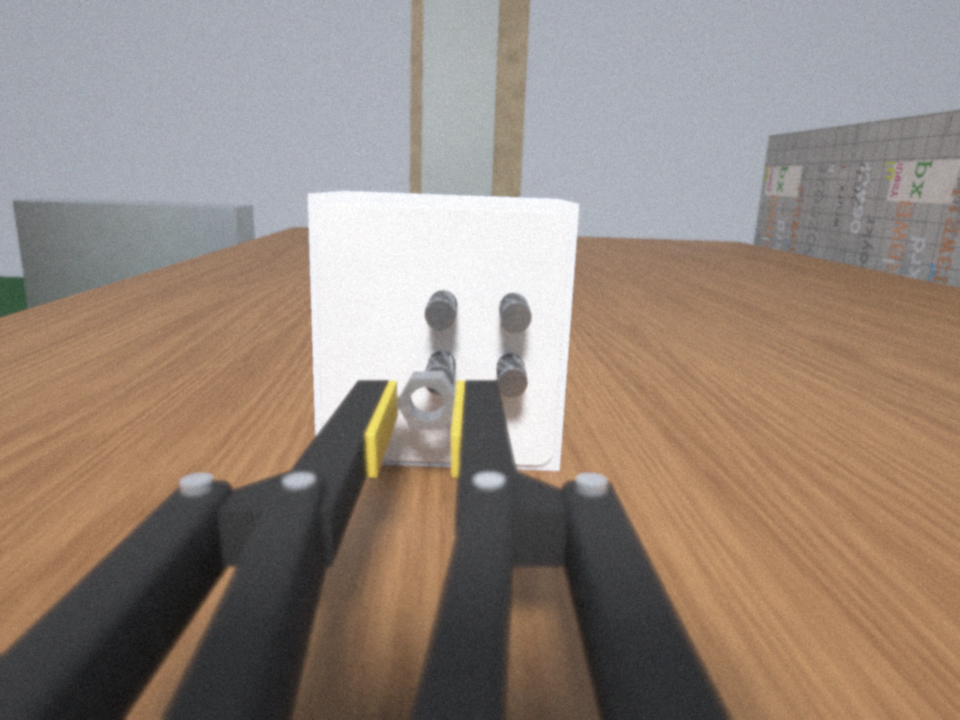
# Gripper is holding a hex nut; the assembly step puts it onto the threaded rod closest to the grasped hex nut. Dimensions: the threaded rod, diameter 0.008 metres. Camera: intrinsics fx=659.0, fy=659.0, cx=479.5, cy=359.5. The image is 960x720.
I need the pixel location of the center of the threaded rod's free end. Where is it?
(438, 380)
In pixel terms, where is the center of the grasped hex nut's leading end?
(428, 395)
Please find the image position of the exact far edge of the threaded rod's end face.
(435, 394)
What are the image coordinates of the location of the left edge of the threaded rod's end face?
(423, 377)
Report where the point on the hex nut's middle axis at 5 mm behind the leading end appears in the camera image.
(427, 402)
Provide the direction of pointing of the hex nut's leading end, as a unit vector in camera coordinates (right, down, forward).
[-0.01, -0.26, 0.97]
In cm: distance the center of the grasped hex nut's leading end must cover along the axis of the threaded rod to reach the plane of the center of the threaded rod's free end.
0.2 cm
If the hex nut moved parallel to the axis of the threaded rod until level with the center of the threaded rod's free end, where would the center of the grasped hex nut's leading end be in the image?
(429, 393)
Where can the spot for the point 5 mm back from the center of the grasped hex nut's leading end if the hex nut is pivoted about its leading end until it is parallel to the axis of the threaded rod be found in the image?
(427, 402)
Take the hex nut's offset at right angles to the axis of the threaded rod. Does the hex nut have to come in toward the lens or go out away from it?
in
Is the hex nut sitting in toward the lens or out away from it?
out
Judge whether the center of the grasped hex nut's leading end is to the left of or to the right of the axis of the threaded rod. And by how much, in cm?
Left, 0.2 cm
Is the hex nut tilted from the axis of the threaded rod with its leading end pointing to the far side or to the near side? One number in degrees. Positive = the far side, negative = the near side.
0
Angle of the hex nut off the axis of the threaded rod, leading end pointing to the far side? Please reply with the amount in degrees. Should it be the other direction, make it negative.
0
